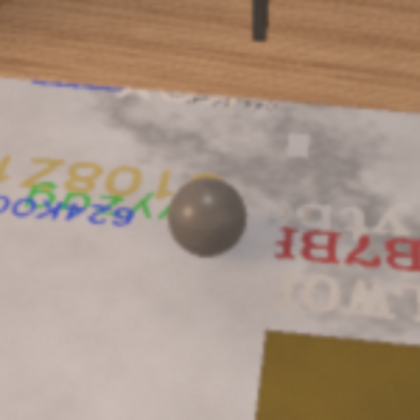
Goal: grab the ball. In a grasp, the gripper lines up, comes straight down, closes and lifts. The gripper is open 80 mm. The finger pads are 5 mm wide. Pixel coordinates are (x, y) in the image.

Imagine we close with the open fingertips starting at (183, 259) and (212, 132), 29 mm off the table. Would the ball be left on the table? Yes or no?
Yes
